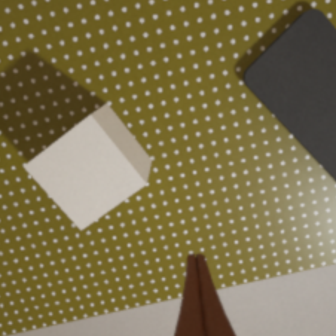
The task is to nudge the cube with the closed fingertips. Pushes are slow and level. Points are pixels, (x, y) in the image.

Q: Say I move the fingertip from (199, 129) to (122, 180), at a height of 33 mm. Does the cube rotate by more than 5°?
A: Yes
